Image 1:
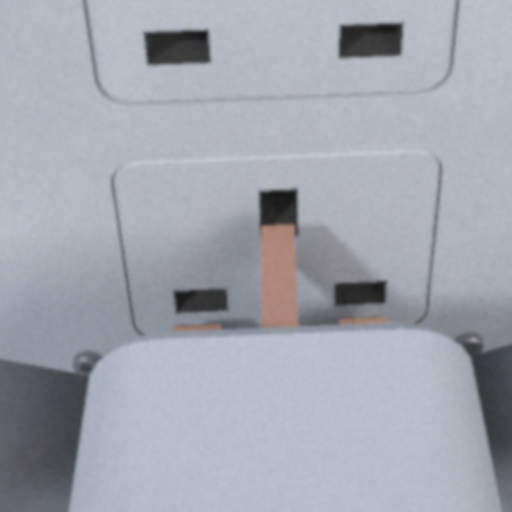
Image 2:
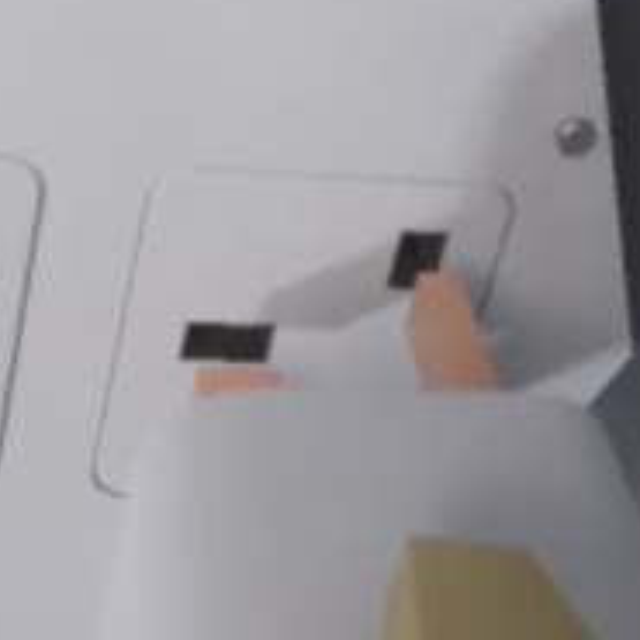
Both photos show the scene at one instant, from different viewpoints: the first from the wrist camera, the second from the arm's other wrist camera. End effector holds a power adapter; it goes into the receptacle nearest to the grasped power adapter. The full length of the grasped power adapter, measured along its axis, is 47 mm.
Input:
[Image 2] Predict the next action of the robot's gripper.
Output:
It's lined up and straight, so push it straight in.
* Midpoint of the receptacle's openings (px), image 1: (279, 251)
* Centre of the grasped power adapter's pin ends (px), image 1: (279, 282)
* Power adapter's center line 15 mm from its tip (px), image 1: (282, 395)
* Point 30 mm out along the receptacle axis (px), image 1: (288, 490)
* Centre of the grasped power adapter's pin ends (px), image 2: (310, 380)
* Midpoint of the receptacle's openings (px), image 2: (301, 344)
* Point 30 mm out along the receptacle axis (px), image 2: (355, 632)
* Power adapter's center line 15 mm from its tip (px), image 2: (336, 517)
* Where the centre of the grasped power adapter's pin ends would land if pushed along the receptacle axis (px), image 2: (303, 346)
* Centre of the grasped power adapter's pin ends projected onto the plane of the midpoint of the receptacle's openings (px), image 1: (278, 253)
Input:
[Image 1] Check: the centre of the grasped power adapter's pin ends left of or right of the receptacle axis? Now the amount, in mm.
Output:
0.2 mm left
